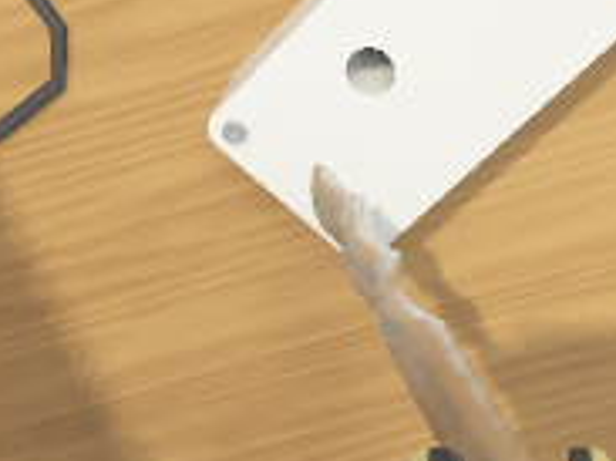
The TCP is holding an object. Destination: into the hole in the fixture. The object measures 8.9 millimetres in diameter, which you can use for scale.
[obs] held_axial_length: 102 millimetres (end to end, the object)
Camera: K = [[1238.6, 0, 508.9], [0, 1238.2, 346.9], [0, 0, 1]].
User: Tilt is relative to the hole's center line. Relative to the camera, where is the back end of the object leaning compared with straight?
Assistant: Toward the camera
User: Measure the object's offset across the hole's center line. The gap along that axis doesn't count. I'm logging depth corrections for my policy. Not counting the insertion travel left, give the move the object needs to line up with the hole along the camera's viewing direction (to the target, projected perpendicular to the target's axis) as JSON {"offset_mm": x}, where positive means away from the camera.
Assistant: {"offset_mm": -3.8}
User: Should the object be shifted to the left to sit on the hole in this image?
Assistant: No
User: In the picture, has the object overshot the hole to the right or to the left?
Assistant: It has overshot to the left.
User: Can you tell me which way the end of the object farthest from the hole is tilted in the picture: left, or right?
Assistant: Right
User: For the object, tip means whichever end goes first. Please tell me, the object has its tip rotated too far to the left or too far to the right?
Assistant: Too far to the left.
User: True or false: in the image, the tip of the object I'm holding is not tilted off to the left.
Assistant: False
